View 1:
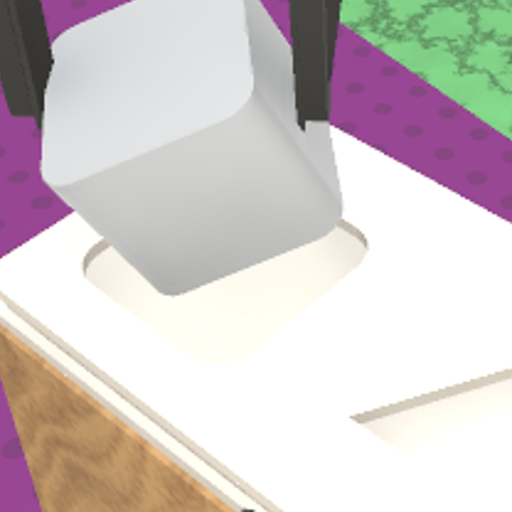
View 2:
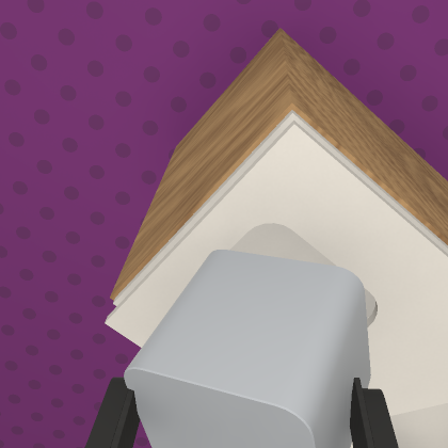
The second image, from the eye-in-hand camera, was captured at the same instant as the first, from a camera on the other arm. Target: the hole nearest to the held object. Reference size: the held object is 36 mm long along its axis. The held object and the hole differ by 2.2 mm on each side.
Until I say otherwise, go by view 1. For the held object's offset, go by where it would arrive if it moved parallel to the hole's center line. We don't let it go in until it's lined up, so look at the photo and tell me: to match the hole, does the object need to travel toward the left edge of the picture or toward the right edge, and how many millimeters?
Toward the left edge, 4.3 mm
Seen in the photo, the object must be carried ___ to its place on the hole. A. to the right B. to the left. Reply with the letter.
B
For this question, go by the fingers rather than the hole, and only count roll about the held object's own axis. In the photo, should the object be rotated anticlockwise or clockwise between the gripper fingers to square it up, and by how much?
It should be rotated 12° clockwise between the fingers.
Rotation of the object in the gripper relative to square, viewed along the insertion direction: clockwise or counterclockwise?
Counterclockwise
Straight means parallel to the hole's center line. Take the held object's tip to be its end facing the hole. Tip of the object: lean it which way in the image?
Left
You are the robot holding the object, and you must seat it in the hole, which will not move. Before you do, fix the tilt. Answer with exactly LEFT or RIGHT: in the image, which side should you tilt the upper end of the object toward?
RIGHT
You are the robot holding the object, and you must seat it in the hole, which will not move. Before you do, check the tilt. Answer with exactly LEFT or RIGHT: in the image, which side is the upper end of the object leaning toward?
LEFT
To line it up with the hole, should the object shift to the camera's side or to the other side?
the camera's side
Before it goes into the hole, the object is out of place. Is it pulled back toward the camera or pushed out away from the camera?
Pushed out
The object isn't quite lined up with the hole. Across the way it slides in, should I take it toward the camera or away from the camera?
toward
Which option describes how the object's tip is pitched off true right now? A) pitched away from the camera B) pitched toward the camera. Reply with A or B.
A
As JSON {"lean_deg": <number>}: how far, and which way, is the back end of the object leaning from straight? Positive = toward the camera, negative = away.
{"lean_deg": 7}
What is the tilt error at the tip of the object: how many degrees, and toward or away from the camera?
7° away from the camera
